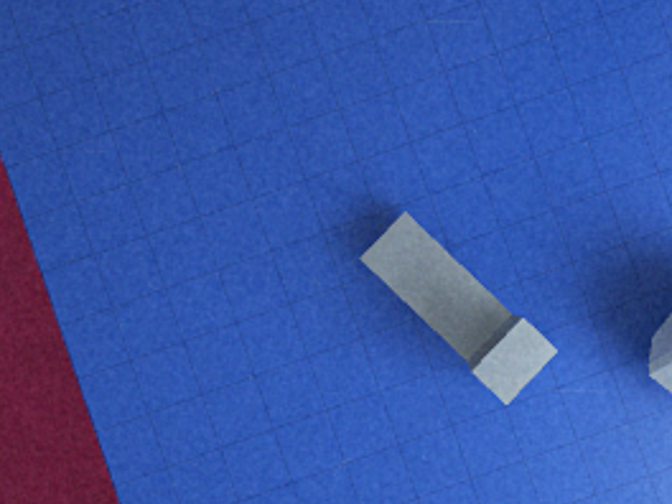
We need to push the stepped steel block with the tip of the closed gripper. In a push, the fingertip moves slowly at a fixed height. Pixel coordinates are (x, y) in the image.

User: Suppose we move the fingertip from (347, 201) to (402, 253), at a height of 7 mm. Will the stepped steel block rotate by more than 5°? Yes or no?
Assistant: No
